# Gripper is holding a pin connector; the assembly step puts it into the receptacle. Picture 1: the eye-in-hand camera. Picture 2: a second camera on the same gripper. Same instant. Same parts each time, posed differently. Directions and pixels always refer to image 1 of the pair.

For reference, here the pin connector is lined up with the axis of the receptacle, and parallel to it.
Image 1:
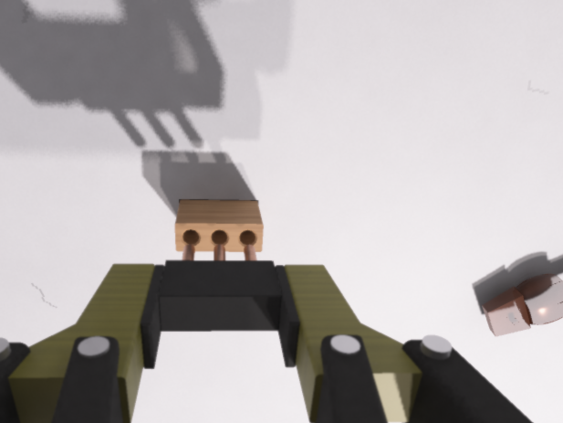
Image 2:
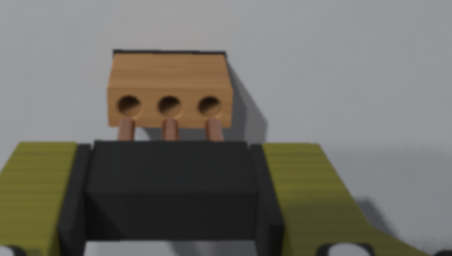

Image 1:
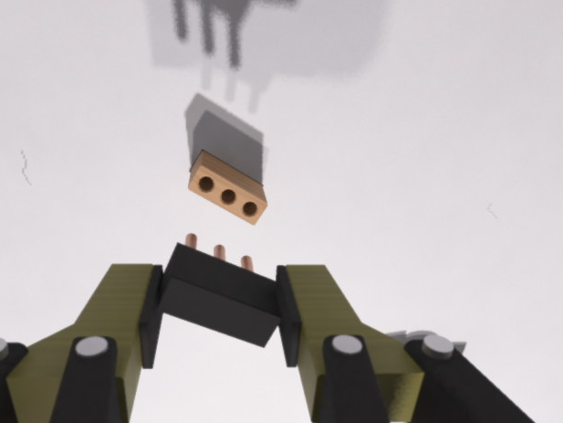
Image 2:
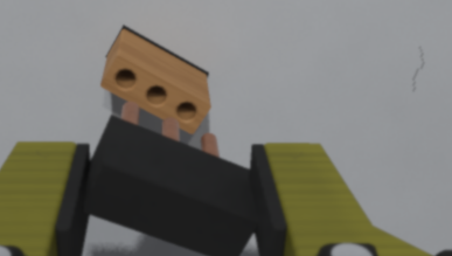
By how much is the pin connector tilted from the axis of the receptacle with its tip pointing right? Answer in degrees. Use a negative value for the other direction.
0.0

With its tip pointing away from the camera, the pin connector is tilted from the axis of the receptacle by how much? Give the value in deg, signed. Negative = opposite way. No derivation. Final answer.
0.0

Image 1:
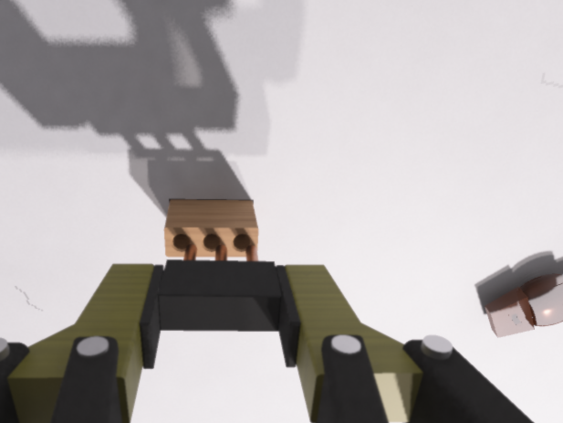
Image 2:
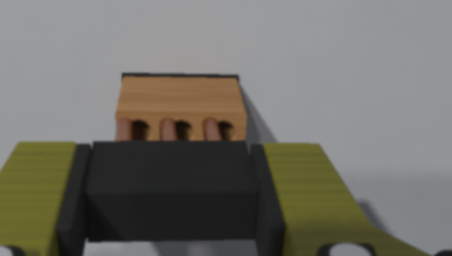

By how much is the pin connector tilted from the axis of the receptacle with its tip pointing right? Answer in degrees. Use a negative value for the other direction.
1.9

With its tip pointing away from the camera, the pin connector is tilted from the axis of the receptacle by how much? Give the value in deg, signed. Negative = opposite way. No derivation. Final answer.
2.6

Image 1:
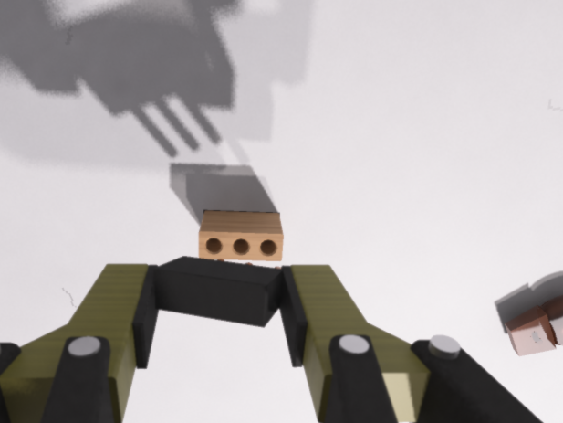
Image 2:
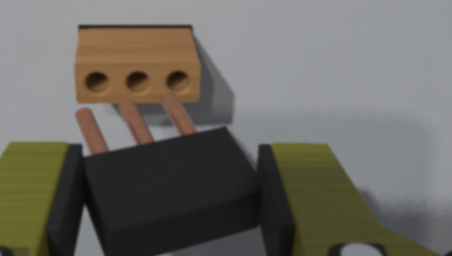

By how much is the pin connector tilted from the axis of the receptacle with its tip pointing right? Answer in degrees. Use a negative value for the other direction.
16.8

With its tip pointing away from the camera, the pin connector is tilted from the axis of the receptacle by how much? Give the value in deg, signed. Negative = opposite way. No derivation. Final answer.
13.3
